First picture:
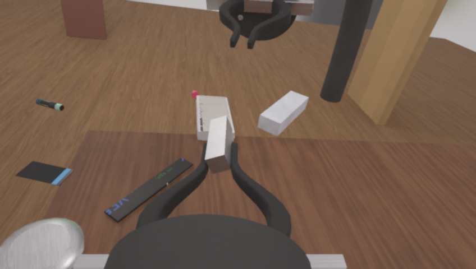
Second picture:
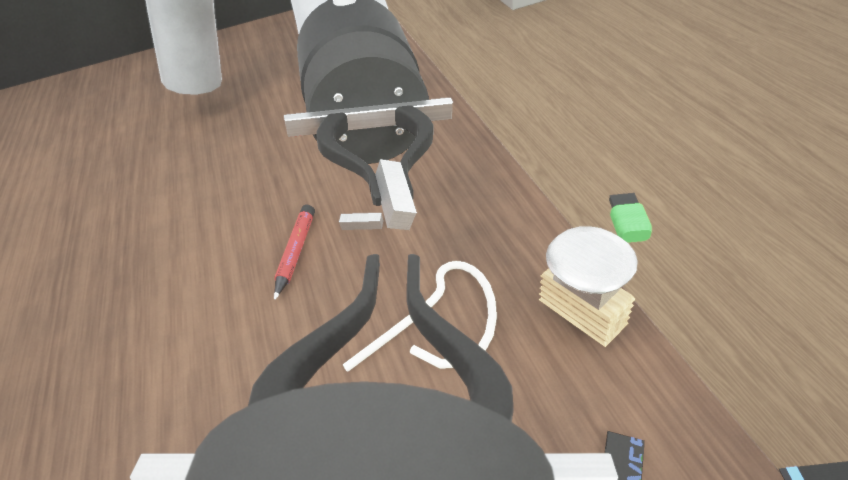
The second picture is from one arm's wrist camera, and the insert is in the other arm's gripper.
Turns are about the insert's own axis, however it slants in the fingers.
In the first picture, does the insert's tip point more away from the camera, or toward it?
Away
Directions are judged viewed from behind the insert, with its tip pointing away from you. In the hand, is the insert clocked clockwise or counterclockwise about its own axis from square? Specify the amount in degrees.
18.6 deg counterclockwise
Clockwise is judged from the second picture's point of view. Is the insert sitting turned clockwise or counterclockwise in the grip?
Clockwise
